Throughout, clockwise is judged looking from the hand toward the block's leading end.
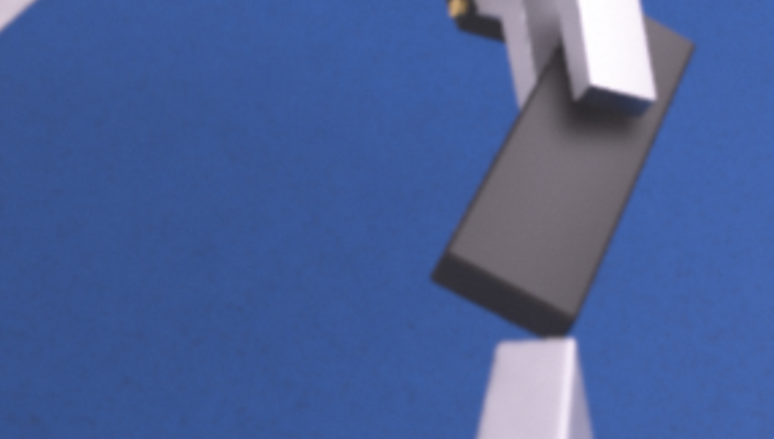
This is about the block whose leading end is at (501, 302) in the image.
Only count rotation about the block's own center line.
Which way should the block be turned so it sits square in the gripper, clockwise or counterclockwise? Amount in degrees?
9° counterclockwise
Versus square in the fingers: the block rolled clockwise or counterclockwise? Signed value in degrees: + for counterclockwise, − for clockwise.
-9
